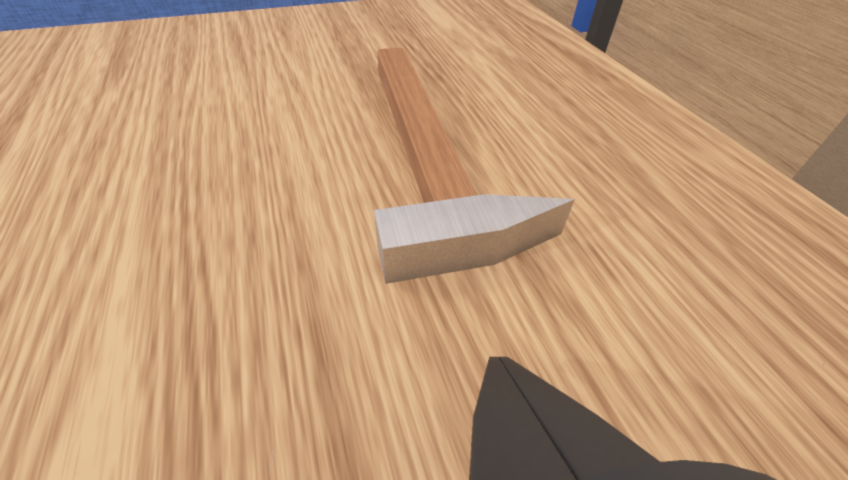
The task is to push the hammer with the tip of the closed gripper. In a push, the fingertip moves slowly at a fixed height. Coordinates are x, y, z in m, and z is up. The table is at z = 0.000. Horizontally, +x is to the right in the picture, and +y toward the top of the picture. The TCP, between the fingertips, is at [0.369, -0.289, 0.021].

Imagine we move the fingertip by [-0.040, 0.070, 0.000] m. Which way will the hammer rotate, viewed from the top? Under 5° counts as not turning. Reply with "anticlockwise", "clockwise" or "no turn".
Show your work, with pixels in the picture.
The push goes from [497, 361] to [397, 224].
In the picture, it goes mostly up.
The center of mass is at [452, 217]. Projected to the push's height, it's at [453, 205].
The push's line passes left of the center of mass.
Pushing up, left of the center of mass, turns it clockwise.
Answer: clockwise
